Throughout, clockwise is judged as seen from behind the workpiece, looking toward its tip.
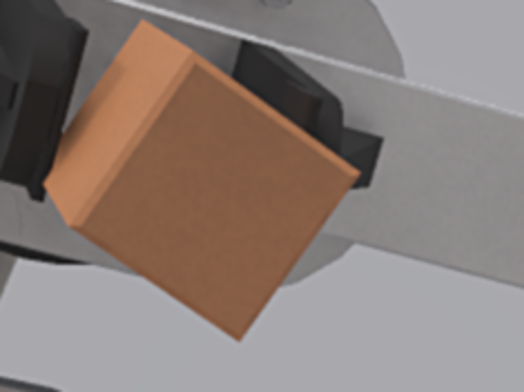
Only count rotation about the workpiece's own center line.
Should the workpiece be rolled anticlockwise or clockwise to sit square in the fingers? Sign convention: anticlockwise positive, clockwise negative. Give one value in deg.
-20

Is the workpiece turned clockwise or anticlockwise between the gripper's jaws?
anticlockwise
